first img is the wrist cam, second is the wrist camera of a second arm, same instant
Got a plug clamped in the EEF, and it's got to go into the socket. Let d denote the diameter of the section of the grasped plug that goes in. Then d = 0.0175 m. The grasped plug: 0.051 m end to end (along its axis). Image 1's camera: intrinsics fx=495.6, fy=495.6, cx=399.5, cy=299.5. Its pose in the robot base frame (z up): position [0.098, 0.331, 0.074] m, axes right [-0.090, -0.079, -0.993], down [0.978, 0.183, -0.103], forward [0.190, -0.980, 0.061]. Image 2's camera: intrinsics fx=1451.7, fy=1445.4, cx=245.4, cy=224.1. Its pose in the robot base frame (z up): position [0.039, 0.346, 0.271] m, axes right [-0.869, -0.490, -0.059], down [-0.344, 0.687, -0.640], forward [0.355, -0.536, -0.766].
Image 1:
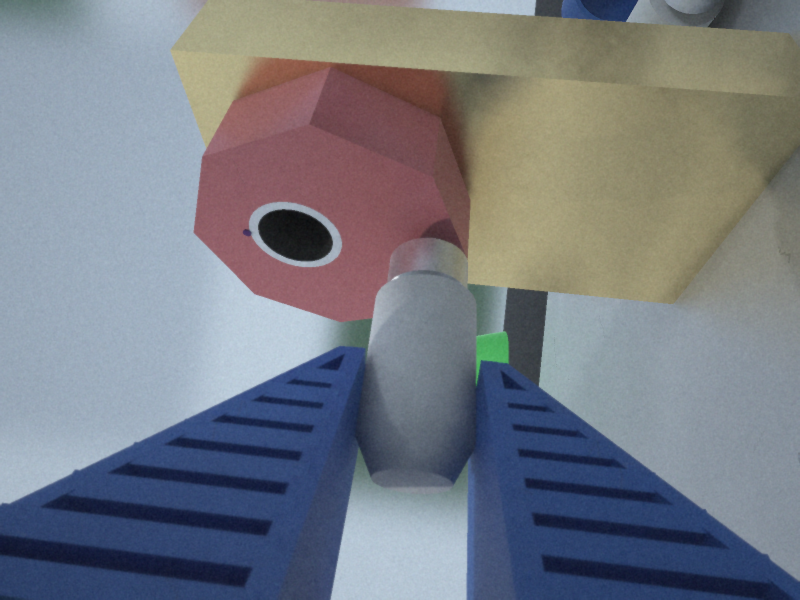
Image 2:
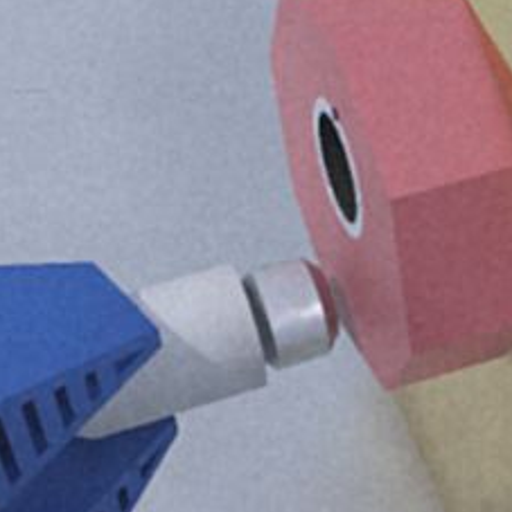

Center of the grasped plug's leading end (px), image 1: (429, 255)
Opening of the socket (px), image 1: (295, 236)
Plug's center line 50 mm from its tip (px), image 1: (412, 479)
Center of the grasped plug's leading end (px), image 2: (327, 300)
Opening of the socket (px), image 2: (337, 167)
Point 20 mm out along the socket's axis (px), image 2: (211, 202)
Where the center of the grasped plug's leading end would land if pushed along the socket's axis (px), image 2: (340, 296)
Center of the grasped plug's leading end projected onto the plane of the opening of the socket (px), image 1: (430, 248)
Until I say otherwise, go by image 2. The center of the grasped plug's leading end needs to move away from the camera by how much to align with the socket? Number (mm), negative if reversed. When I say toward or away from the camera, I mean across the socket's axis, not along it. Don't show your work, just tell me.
-24.7
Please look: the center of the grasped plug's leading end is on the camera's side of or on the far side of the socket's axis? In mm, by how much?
Far side, 24.7 mm
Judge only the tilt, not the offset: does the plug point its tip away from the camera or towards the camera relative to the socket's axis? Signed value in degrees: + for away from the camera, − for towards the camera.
-1
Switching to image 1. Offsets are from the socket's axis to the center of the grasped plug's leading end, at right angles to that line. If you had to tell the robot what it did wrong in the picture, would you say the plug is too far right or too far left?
I'd say it's too far right.
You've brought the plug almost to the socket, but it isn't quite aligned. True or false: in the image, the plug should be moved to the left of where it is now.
True
